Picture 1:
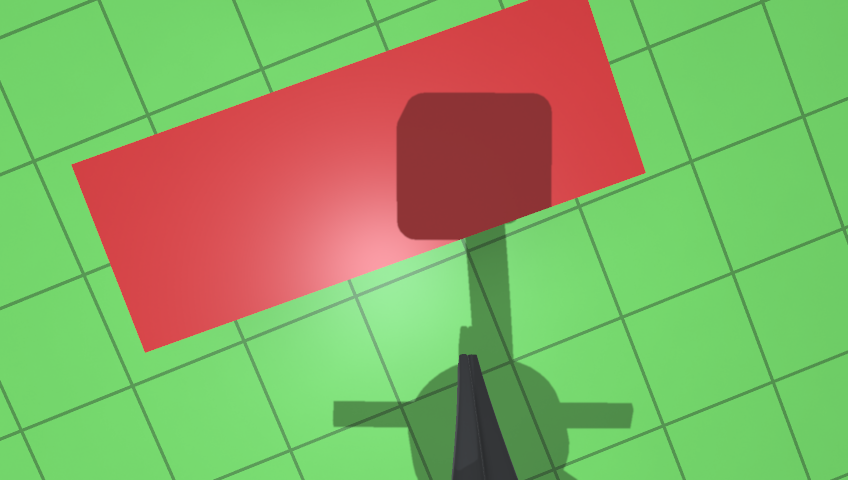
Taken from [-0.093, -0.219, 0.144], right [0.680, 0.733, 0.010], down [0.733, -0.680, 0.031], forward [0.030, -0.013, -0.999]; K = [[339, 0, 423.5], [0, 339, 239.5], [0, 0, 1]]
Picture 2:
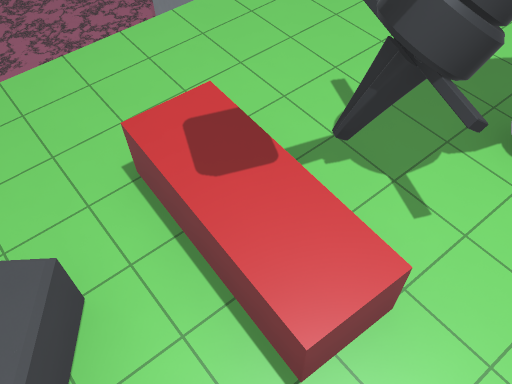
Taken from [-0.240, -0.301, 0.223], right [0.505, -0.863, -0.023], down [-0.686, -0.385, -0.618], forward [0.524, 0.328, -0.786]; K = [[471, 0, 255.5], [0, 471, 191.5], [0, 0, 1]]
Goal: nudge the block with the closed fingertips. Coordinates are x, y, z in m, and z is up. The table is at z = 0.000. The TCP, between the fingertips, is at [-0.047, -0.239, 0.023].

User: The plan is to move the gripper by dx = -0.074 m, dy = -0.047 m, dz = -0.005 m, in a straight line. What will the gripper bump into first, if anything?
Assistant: The block
